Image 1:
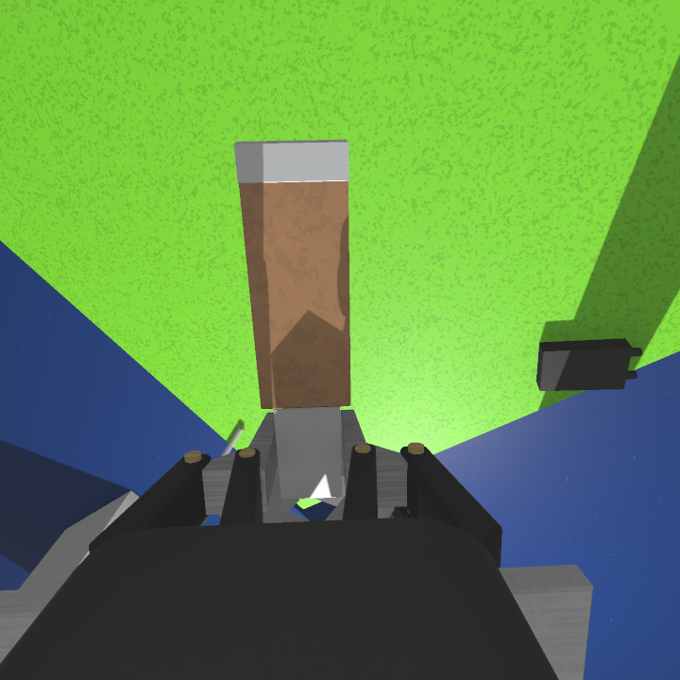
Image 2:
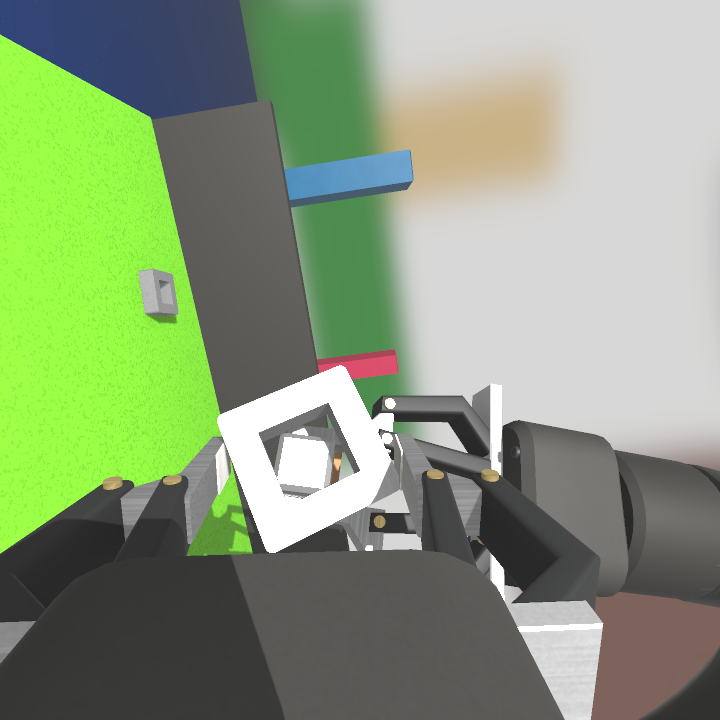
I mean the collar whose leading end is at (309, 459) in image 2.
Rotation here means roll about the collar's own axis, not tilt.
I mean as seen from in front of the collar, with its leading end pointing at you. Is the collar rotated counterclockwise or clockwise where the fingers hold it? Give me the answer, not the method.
clockwise
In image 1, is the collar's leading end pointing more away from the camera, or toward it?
toward
